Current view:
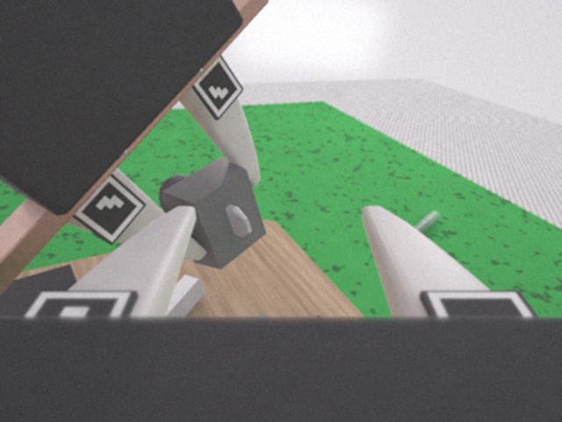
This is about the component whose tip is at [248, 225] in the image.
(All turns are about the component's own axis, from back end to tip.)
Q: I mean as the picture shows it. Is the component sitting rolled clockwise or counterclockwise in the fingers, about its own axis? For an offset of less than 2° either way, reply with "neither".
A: Clockwise

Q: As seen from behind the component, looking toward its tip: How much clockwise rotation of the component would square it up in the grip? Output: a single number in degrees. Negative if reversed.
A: 20

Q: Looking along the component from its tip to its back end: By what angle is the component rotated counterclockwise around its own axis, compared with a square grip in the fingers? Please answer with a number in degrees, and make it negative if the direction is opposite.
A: -20

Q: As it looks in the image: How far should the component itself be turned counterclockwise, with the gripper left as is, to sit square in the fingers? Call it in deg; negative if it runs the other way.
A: 20
